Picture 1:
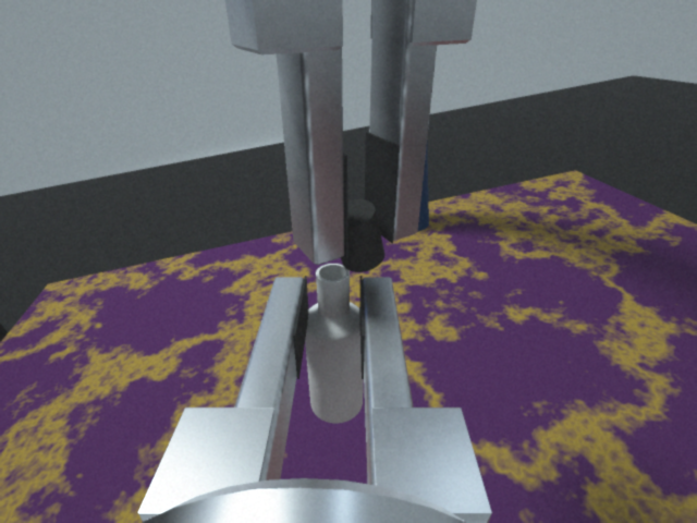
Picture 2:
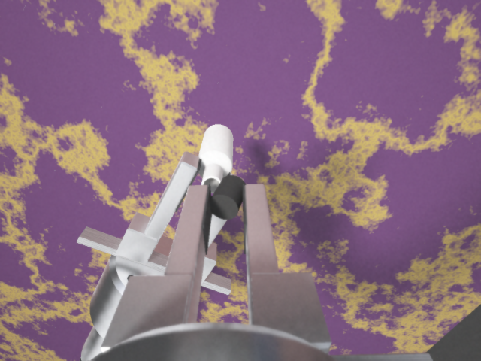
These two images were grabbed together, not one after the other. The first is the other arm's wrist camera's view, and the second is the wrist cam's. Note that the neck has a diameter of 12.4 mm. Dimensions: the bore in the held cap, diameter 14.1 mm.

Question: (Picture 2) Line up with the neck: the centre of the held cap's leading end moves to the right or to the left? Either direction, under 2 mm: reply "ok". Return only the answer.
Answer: left
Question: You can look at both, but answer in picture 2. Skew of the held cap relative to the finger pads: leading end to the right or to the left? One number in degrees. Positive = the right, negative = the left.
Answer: 15.0
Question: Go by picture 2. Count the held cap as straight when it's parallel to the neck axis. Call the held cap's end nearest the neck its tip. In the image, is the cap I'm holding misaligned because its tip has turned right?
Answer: Yes
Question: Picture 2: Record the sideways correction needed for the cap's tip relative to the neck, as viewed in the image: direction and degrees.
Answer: Left, 14.9°
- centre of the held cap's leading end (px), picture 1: (363, 257)
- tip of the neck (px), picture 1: (332, 272)
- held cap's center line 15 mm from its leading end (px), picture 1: (355, 226)
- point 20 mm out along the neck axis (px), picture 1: (331, 224)
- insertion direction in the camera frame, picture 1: [0.00, 0.84, 0.55]
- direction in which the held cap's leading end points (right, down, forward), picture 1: [0.22, 0.73, 0.64]
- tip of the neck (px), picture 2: (211, 185)
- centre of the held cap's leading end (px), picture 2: (233, 187)
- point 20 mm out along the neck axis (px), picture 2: (208, 204)
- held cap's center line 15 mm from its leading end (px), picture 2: (226, 201)
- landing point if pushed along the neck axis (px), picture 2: (233, 185)
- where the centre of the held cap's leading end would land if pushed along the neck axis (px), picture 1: (363, 262)
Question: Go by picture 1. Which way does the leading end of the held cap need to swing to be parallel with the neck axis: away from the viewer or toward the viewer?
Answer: toward
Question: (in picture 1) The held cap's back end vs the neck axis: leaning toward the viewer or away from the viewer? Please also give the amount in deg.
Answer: 8.0 deg toward
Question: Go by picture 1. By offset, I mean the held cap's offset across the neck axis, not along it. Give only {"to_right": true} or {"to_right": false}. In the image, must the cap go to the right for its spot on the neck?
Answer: {"to_right": false}
